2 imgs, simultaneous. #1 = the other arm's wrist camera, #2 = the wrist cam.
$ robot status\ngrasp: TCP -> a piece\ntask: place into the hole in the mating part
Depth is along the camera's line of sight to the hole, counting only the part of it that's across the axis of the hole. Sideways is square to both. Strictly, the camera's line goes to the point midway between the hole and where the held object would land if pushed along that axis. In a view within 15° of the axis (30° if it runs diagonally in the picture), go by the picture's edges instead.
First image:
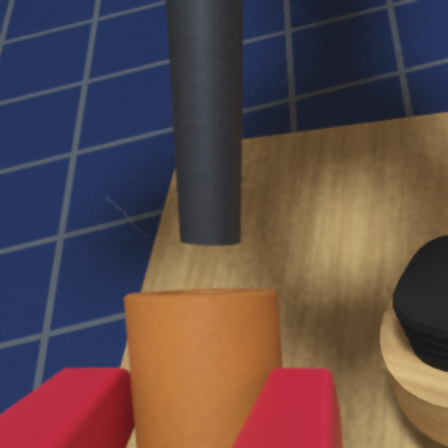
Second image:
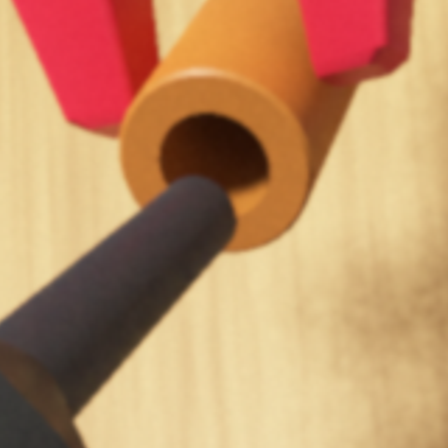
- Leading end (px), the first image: (210, 241)
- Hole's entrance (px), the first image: (203, 291)
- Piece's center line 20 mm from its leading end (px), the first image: (206, 61)
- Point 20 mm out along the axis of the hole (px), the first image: (190, 114)
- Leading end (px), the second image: (198, 215)
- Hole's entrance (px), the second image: (214, 165)
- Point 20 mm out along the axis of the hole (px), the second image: (151, 277)
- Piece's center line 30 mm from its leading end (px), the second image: (37, 370)
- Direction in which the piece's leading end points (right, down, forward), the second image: [0.24, -0.49, 0.84]
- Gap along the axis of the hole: 0.57 cm
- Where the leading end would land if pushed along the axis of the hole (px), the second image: (215, 186)
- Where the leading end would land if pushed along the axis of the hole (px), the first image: (214, 290)
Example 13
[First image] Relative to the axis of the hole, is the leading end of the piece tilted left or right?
Left
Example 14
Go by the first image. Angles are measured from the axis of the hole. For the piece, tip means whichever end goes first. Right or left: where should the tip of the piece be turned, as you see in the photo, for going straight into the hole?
right
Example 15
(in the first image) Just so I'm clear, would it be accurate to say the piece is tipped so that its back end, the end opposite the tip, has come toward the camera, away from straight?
Yes
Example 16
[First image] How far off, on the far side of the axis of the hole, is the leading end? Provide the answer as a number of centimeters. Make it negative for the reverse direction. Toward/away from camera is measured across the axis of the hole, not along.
0.14
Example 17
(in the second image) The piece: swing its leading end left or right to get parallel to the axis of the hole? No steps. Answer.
Left
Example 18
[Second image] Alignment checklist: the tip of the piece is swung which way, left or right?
right
